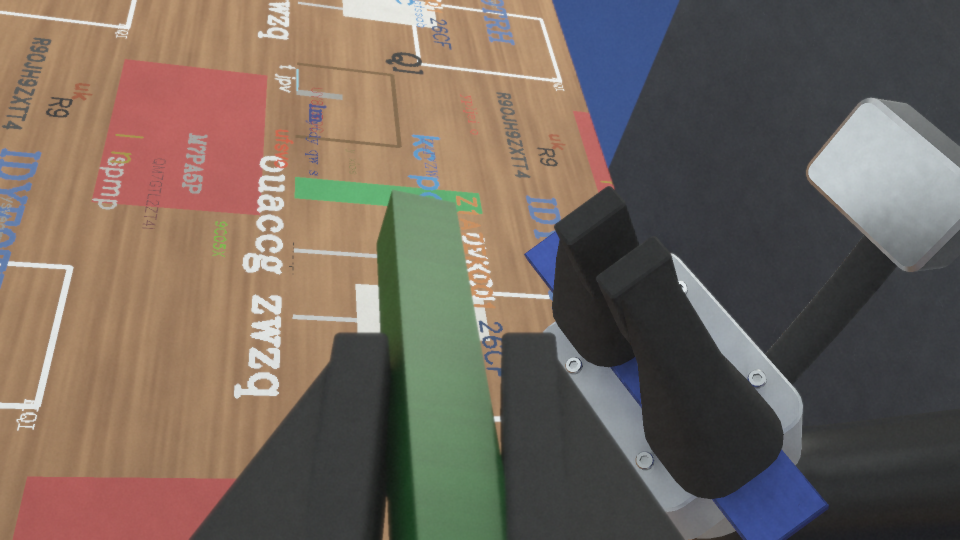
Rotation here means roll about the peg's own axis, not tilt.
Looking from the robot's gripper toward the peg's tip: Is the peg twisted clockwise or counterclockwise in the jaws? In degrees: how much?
clockwise, 17°
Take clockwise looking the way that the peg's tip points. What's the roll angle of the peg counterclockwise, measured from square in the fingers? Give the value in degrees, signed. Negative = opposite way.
-17
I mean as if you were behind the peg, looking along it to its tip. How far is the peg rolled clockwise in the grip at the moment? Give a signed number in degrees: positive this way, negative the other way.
+17
